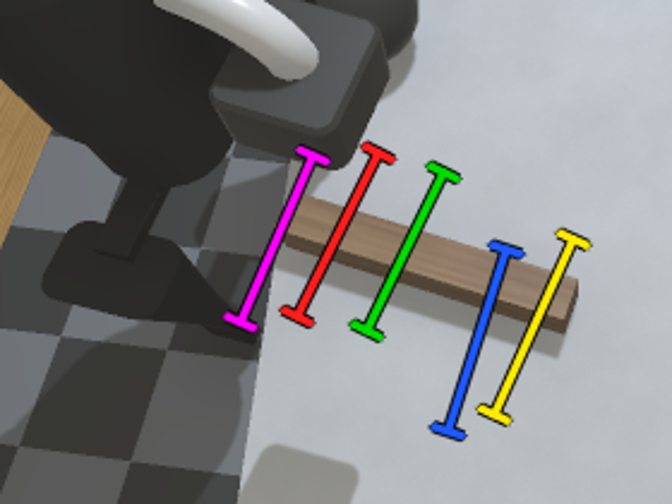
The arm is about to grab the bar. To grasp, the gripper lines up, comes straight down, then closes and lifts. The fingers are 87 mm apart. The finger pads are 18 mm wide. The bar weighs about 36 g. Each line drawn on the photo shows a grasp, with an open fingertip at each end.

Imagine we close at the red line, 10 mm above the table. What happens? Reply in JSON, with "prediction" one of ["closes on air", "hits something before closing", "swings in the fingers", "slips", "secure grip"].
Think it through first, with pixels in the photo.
Open fingertips: [297, 316] and [378, 153]
Way in: clear.
The fingers overlap it by 12 mm from their tips.
Width at the pads: 19 mm
Once gripped, the pads press on it head-on.
Weight: about 36 g
Center of mass: [428, 262], 45 mm horizontally from the middle of where it's gripped
The pads can hold that.
Answer: {"prediction": "secure grip"}
